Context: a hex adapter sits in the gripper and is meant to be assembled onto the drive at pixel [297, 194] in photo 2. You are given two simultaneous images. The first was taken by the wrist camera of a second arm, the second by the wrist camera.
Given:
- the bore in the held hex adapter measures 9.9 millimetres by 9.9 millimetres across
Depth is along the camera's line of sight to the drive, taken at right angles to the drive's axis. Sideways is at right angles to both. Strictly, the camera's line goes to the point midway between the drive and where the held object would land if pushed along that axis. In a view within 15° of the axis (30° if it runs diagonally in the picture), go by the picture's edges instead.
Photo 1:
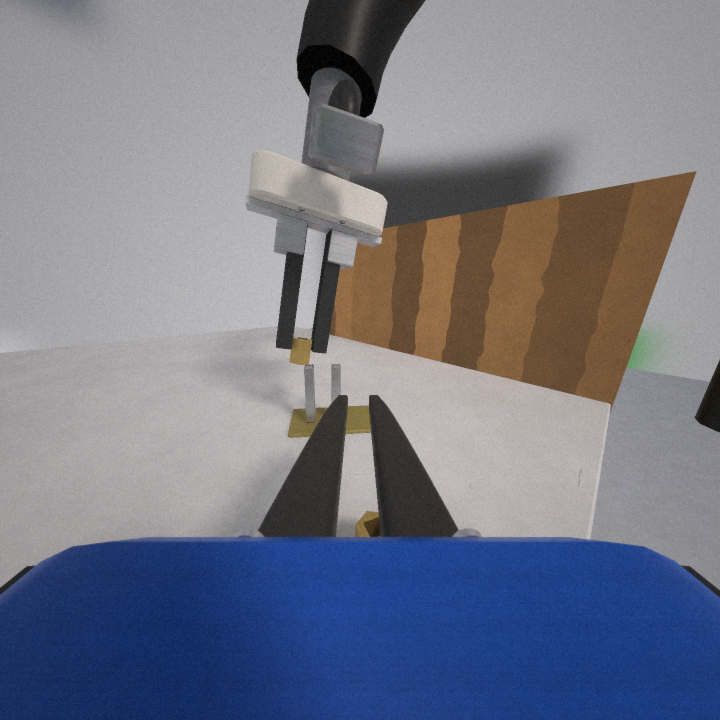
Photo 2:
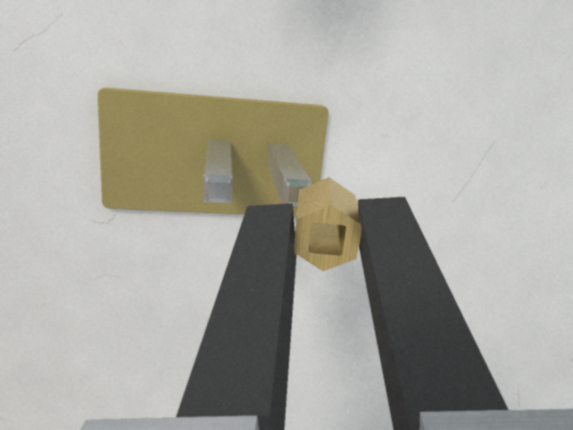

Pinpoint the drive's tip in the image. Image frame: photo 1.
[309, 365]
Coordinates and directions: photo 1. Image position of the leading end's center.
[299, 362]
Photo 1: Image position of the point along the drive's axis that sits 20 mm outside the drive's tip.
[308, 345]
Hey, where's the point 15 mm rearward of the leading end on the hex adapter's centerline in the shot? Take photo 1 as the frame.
[301, 347]
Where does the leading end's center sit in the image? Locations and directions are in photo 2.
[325, 207]
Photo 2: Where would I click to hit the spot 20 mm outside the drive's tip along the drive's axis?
[307, 215]
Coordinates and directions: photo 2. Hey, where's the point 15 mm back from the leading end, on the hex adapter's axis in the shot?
[326, 226]
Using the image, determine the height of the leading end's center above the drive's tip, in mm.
2.1
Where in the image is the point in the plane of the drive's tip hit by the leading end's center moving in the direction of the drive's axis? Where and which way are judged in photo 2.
[324, 205]
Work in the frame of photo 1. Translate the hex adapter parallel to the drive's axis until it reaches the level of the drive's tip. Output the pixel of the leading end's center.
[299, 364]
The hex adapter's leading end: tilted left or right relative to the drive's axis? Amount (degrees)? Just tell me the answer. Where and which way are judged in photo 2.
11° right
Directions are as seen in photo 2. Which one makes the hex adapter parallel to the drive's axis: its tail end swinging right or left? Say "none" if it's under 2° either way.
Right
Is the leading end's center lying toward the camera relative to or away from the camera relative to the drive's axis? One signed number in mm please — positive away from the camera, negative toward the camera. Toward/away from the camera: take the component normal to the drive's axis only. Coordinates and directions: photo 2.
7.9
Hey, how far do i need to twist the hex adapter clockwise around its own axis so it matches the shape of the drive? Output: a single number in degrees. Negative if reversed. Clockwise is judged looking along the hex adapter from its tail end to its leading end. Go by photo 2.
1
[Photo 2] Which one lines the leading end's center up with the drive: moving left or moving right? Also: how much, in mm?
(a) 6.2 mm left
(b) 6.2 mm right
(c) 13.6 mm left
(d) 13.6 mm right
a
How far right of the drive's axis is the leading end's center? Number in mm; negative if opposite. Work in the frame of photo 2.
6.2
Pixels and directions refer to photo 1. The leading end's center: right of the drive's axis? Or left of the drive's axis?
Left
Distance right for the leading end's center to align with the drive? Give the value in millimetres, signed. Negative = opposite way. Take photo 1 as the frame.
9.3
